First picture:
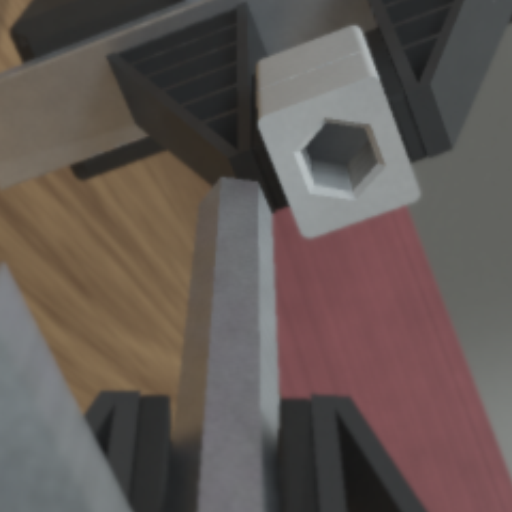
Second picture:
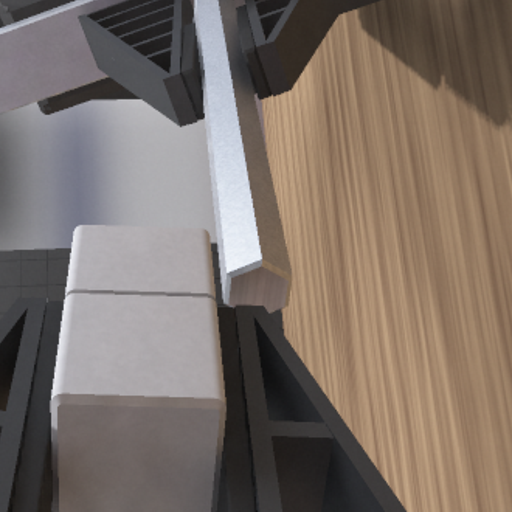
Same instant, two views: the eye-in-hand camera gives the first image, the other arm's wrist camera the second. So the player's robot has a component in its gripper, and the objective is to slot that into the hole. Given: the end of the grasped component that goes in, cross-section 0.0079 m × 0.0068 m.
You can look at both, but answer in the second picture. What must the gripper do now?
Move the component 12.1 mm to the left and 2.2 mm nearer to the camera. Then slide it straight in.
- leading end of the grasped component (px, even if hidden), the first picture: (235, 207)
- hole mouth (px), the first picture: (339, 159)
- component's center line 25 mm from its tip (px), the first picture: (231, 305)
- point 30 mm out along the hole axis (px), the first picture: (365, 275)
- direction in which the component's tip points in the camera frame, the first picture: [0.04, -0.34, 0.94]
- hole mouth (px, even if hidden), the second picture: (140, 287)
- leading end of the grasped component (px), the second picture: (258, 292)
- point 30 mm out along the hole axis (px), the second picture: (143, 147)
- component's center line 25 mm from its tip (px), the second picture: (239, 169)
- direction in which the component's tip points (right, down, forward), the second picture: [-0.02, 0.48, -0.88]
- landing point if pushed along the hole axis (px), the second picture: (259, 297)
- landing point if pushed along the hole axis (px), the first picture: (235, 204)
